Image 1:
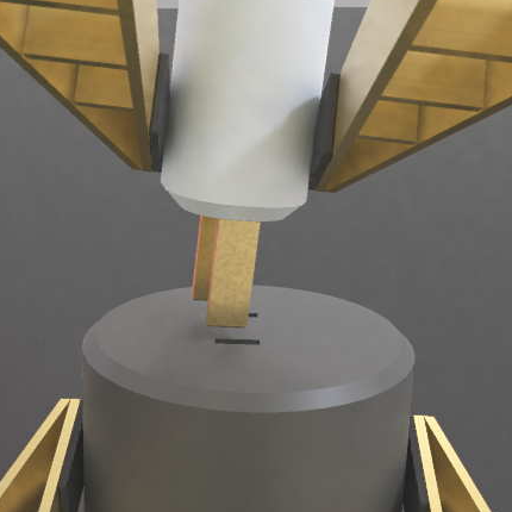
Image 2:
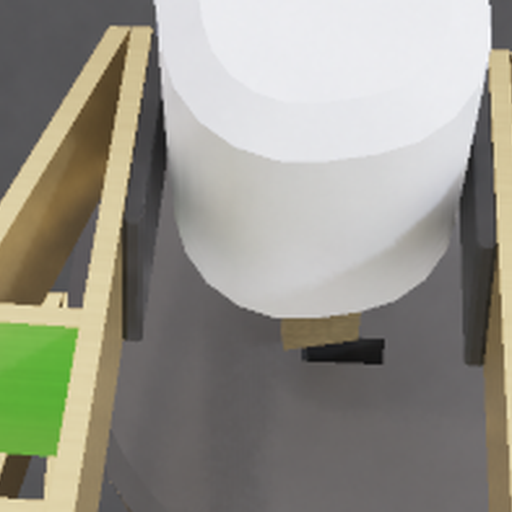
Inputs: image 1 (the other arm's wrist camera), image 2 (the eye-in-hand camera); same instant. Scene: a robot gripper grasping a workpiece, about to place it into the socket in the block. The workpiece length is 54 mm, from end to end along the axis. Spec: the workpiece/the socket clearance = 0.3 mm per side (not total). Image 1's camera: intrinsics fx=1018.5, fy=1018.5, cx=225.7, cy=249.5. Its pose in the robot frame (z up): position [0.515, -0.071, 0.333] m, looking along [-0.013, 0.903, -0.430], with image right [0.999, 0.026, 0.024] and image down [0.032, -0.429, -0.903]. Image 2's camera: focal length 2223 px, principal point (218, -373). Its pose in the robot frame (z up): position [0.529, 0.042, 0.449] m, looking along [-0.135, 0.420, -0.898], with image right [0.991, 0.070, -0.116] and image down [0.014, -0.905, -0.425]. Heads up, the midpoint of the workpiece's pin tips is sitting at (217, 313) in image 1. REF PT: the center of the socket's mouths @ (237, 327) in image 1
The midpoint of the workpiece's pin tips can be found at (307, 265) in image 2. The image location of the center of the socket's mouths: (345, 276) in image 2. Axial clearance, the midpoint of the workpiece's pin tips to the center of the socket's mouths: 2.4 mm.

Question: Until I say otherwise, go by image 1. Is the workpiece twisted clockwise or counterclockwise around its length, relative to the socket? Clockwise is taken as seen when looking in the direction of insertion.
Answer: counterclockwise
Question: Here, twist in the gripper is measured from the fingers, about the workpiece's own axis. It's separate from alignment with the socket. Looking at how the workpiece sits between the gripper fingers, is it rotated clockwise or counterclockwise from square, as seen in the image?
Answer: Counterclockwise
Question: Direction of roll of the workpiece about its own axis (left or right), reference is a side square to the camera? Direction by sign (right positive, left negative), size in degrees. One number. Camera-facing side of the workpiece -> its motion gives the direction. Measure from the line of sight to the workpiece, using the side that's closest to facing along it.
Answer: 14
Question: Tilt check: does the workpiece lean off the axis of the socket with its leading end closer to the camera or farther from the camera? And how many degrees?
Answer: closer, 1 degree
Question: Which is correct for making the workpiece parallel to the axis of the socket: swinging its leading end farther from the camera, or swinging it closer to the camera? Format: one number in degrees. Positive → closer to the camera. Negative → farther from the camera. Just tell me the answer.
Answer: -1
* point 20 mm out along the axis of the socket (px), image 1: (241, 207)
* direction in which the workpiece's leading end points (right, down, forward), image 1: [-0.12, 0.96, 0.25]
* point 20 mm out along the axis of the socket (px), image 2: (331, 193)
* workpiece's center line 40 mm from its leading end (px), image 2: (317, 70)
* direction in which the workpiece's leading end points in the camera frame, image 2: [0.01, 0.58, 0.81]
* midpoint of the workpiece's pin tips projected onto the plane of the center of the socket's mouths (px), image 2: (309, 274)
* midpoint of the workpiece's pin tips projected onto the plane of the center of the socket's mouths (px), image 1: (217, 326)
